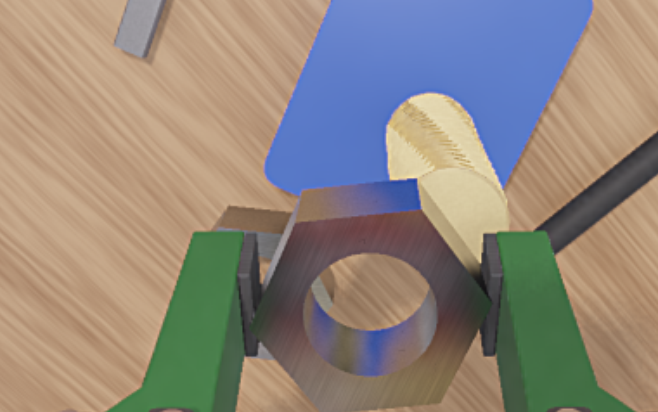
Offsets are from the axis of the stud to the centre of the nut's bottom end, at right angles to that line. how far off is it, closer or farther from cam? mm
farther, 8 mm
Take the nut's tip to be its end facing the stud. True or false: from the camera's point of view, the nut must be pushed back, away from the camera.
False
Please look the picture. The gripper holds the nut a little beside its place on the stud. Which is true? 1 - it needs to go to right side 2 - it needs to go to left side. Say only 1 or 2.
1
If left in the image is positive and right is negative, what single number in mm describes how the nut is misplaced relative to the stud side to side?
+17 mm
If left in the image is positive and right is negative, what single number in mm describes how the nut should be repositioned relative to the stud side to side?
-17 mm
